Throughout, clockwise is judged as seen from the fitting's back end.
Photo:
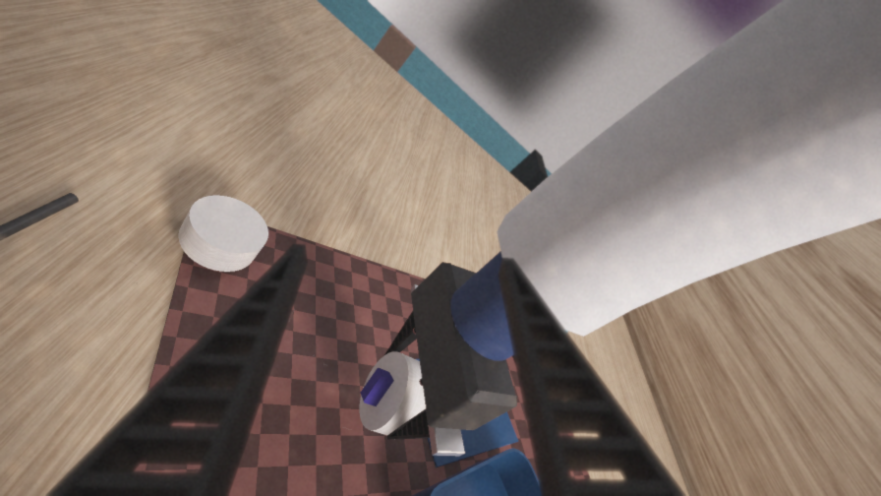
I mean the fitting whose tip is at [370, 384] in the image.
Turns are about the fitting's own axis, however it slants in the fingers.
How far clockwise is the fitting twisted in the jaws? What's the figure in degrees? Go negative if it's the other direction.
31
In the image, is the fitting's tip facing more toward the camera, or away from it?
toward
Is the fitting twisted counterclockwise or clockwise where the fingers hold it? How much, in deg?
31 degrees clockwise
